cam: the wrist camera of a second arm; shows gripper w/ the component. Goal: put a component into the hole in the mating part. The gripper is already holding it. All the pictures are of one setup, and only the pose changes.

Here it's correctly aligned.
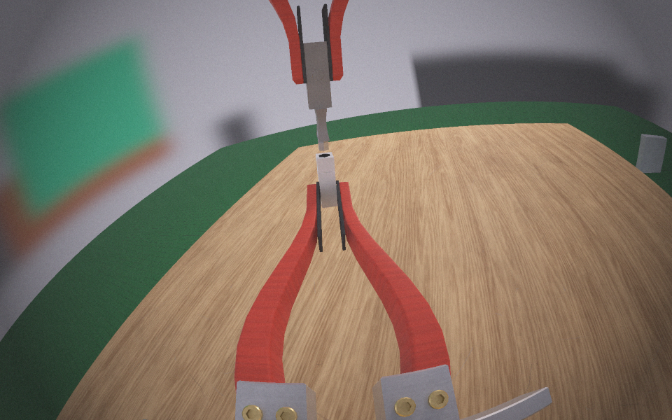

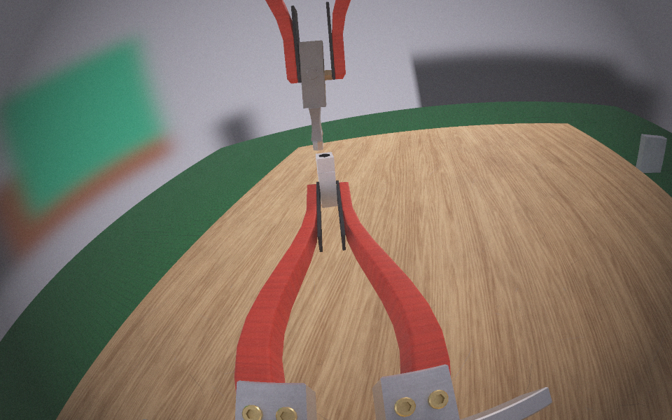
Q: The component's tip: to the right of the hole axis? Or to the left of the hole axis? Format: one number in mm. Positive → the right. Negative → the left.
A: -2.4
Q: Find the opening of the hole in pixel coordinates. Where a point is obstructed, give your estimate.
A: (324, 155)

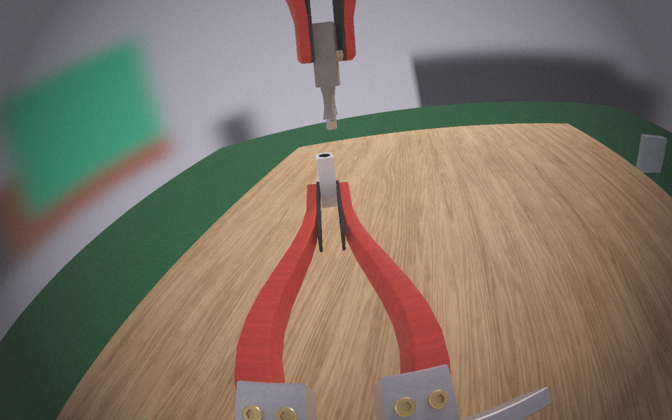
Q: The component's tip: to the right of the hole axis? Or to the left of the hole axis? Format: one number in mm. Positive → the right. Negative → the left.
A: +4.2
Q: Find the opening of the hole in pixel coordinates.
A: (324, 155)

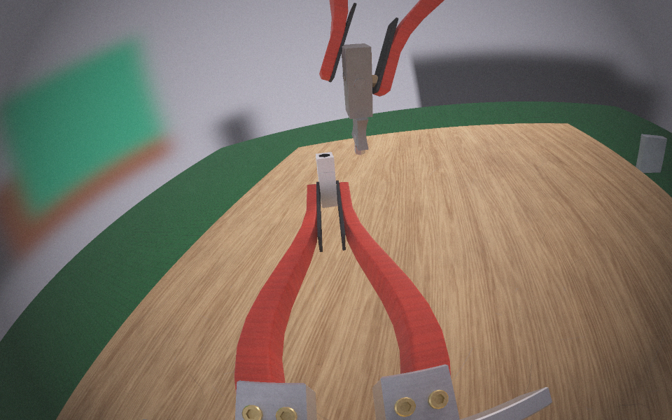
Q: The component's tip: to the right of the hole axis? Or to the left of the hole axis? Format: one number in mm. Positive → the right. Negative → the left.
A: +15.6
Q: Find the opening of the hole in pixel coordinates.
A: (324, 155)

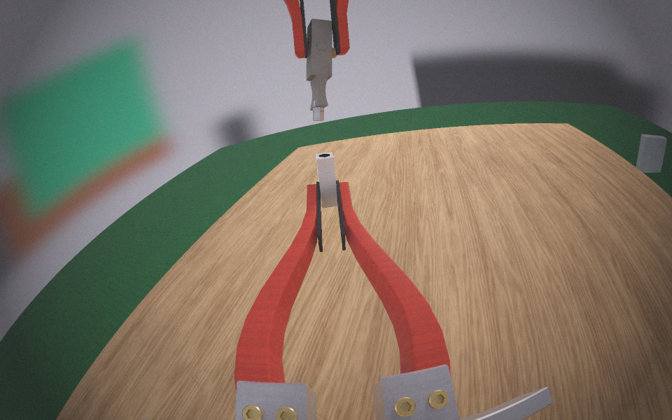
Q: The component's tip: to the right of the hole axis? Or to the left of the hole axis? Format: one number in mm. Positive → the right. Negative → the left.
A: -1.1
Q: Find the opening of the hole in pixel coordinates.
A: (324, 155)

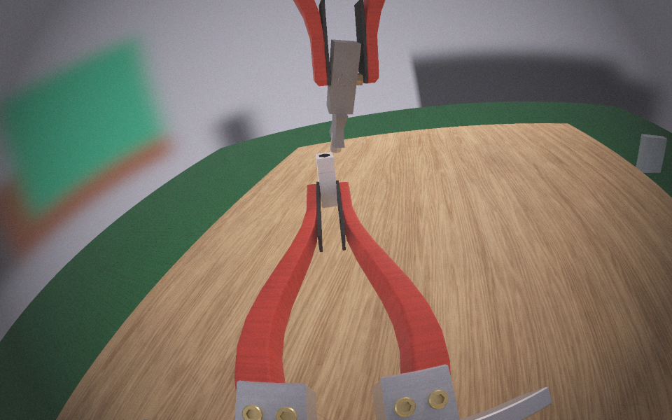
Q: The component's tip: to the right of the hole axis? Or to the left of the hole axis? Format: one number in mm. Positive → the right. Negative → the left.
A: +5.0
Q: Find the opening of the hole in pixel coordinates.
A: (324, 155)

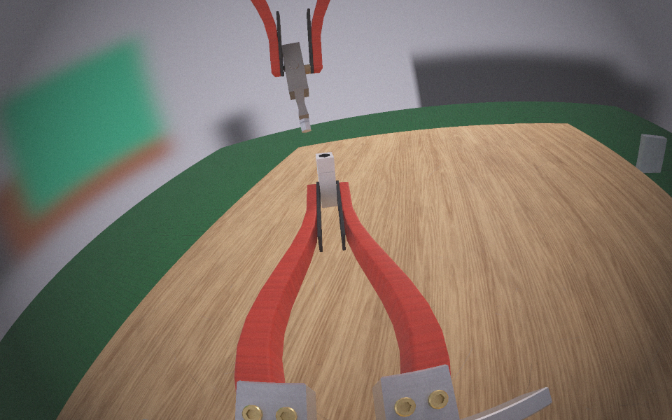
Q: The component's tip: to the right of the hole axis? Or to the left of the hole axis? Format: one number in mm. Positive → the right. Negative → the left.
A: -6.8
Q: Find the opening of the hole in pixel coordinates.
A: (324, 155)

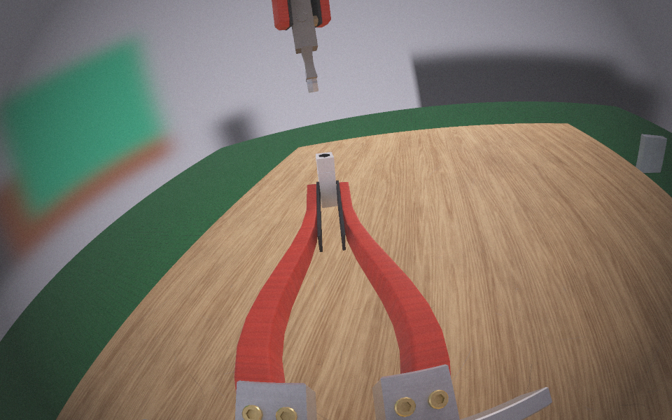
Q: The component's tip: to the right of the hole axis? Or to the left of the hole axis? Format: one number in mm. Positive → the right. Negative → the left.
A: -2.0
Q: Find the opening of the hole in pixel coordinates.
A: (324, 155)
